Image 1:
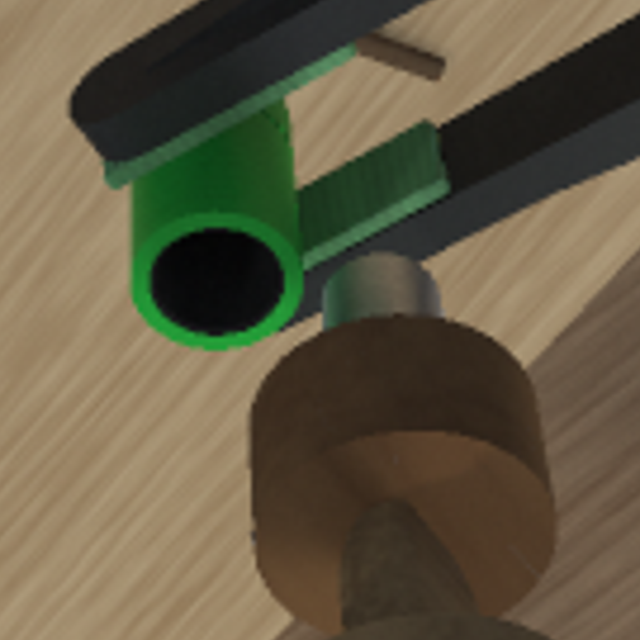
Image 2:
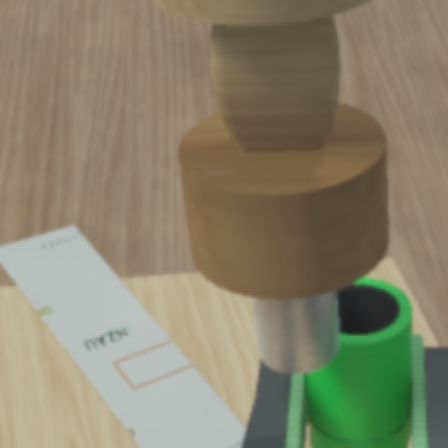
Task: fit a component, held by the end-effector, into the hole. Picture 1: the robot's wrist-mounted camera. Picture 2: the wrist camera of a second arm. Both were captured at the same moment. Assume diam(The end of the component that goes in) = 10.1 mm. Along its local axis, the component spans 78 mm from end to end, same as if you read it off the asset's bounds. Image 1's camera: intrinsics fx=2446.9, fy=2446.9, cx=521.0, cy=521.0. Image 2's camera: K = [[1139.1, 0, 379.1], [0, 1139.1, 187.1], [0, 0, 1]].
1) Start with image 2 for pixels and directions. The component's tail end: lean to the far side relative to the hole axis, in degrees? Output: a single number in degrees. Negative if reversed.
1
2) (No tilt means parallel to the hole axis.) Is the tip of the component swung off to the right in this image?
Yes.
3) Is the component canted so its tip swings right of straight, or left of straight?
Right
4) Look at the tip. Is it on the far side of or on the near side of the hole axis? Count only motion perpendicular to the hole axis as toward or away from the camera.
Near side
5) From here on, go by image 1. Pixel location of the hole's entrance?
(217, 282)
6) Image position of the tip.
(380, 298)
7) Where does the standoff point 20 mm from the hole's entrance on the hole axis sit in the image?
(223, 438)
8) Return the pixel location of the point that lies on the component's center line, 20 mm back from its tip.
(398, 461)
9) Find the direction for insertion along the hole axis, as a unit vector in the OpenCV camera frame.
[-0.12, -0.68, 0.72]
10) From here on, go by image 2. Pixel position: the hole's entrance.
(358, 308)
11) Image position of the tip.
(299, 349)
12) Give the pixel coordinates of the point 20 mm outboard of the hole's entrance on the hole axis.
(356, 180)
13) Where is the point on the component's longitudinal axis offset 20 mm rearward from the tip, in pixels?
(288, 211)
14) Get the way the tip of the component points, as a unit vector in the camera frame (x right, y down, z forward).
[0.03, 0.87, 0.50]
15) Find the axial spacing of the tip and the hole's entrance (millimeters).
2.6 mm
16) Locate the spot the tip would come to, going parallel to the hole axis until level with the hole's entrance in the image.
(299, 365)
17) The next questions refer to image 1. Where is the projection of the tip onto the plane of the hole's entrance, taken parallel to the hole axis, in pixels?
(378, 279)
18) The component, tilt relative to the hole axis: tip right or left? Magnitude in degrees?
0 degrees
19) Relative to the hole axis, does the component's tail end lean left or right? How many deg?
0 degrees
